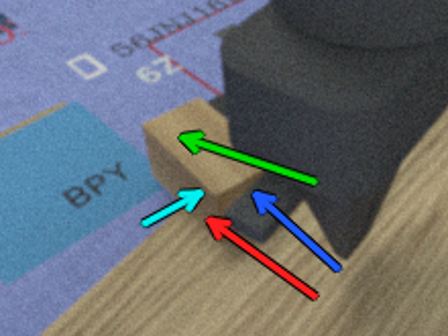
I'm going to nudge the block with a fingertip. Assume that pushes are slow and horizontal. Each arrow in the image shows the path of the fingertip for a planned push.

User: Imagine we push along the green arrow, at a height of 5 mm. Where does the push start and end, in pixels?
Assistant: From (314, 181) to (182, 137)

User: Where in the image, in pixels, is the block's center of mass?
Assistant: (210, 168)

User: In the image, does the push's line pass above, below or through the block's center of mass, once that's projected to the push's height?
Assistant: Above it

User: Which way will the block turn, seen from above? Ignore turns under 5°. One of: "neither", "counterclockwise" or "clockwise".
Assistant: counterclockwise
